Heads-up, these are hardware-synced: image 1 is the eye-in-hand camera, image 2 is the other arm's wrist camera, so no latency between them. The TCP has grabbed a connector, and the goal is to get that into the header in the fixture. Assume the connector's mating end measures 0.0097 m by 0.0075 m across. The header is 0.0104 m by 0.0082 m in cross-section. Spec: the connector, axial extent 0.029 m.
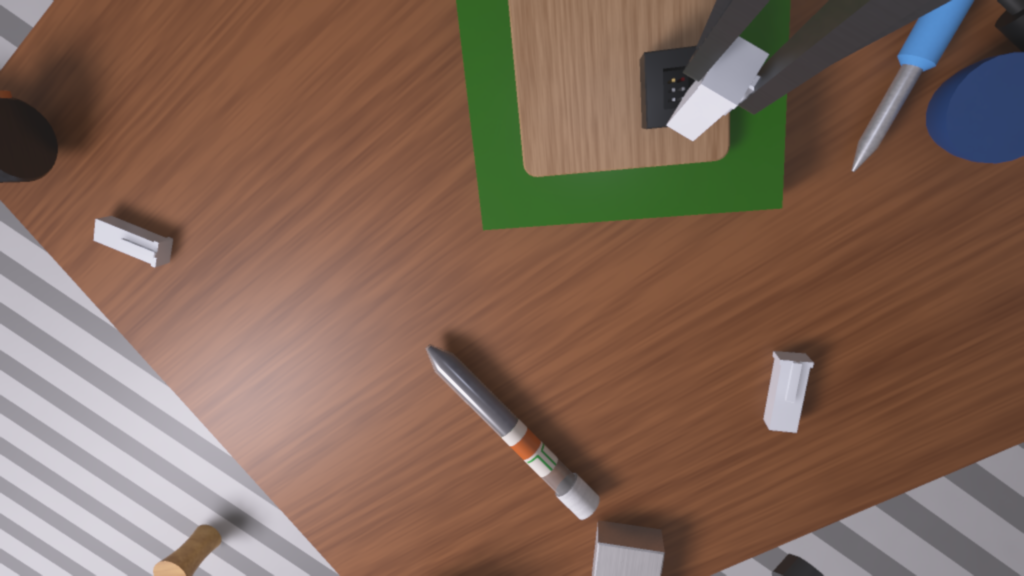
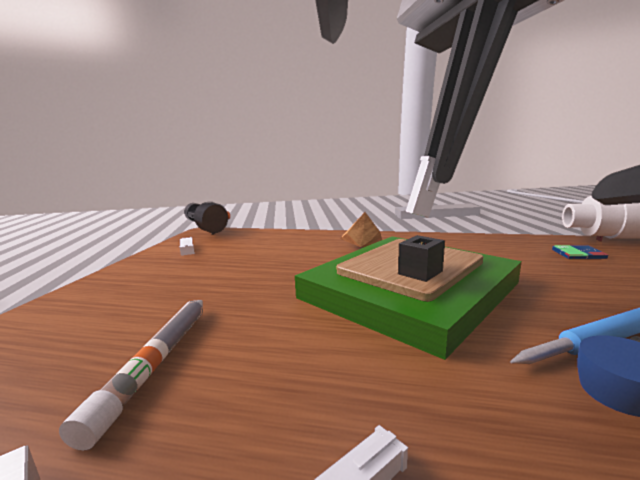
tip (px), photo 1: (689,116)
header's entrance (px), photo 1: (679,87)
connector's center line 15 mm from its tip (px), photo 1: (710,94)
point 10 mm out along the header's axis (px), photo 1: (684,85)
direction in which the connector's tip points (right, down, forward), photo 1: [0.04, -0.01, 1.00]
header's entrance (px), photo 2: (422,241)
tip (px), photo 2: (417,214)
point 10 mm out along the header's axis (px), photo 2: (423,223)
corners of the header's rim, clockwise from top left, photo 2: (410,242), (420,237), (433,240), (424,244)
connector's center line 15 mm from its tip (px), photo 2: (426,186)
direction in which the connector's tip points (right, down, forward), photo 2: [-0.26, 0.95, 0.19]
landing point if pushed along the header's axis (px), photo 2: (415,244)
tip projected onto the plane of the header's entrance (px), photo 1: (680,116)

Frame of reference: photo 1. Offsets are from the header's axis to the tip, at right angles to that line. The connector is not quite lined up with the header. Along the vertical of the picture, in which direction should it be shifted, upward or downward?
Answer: Upward

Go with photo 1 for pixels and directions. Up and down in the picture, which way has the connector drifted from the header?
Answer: Down

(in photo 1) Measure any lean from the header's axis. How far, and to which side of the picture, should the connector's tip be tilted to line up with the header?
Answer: 7° to the right

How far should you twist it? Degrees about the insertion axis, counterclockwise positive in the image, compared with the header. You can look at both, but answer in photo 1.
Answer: +36

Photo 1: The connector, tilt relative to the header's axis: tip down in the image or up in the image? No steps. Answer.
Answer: down
